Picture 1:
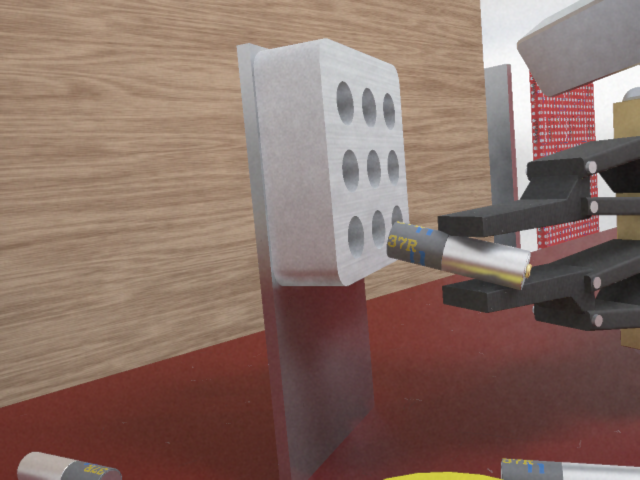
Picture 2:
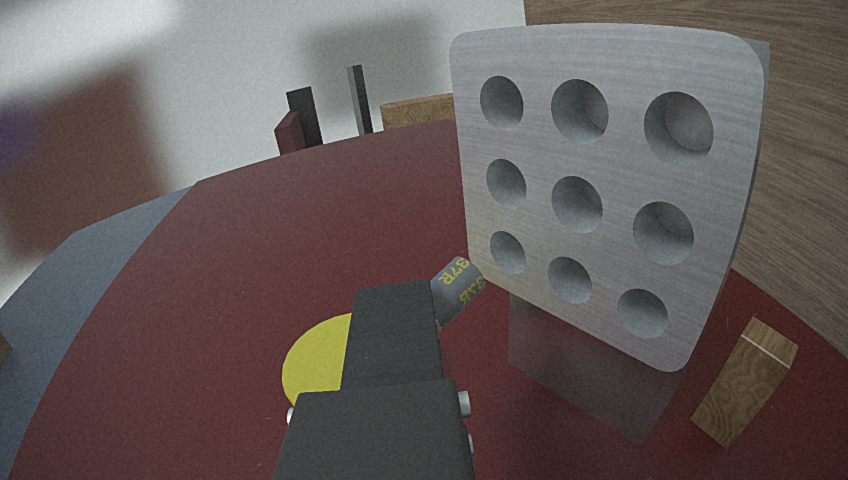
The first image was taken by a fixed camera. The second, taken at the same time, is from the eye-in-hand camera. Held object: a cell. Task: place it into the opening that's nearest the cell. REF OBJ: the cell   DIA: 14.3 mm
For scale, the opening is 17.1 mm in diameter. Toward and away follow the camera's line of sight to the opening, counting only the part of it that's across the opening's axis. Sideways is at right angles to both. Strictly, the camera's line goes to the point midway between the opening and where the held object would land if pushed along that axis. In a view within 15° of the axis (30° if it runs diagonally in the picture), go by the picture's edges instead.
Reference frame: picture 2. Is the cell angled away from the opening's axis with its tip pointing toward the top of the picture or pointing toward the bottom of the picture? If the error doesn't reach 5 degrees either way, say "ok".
Up
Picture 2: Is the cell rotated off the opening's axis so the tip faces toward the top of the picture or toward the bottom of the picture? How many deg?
Up, 11 degrees
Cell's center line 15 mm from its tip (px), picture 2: (439, 301)
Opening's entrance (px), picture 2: (507, 252)
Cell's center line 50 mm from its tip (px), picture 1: (526, 270)
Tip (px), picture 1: (392, 239)
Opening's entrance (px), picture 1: (356, 237)
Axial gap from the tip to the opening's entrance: 16.1 mm
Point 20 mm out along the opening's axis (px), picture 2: (467, 278)
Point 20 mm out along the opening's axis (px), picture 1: (404, 235)
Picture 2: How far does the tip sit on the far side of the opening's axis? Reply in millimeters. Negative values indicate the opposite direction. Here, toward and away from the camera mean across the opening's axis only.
2.8
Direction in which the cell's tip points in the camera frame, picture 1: [-0.90, -0.22, 0.37]
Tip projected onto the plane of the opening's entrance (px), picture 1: (353, 240)
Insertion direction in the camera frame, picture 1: [-0.90, 0.03, 0.43]
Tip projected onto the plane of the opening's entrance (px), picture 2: (501, 252)
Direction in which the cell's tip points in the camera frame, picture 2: [0.70, -0.62, 0.35]
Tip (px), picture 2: (470, 272)
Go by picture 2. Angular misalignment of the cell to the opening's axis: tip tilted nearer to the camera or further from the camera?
Nearer
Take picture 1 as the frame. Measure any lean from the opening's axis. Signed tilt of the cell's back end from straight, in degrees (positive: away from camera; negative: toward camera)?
+3°
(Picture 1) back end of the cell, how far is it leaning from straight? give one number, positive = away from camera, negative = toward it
+3°
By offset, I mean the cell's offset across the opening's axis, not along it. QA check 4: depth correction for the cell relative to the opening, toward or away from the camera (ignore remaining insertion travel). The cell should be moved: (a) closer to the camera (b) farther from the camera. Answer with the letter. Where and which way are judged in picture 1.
b
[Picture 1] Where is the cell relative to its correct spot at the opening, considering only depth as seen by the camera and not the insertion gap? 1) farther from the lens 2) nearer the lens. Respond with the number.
2
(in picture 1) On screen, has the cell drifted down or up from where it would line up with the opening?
Down
